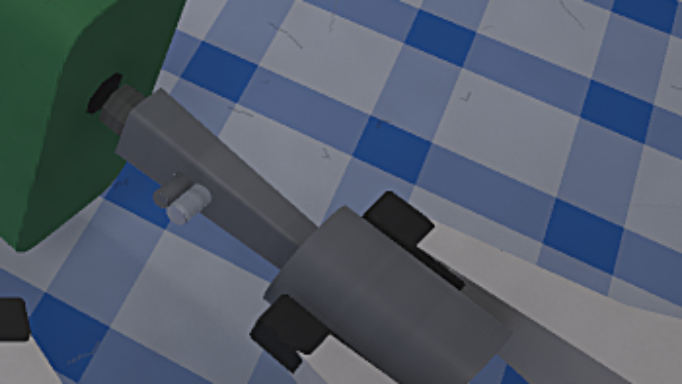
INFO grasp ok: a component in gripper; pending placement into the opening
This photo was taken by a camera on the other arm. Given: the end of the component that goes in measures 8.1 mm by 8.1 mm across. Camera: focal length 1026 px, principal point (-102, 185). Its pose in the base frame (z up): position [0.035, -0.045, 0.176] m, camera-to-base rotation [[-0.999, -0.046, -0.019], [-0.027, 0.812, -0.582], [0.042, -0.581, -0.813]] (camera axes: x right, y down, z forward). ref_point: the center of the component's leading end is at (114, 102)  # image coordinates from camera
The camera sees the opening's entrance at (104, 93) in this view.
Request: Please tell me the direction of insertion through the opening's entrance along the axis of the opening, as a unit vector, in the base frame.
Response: [0.68, -0.73, 0.00]

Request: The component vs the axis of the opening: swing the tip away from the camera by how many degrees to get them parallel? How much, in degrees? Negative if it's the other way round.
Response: 0

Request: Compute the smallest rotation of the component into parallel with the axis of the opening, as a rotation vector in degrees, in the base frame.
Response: [0, 0, 0]

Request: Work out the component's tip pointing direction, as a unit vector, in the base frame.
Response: [0.68, -0.73, 0.00]
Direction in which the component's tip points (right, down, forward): [-0.66, -0.63, 0.41]
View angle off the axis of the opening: 71°
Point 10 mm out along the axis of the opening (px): (145, 126)
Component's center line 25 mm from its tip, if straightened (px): (222, 187)
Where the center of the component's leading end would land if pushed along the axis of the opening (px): (104, 94)
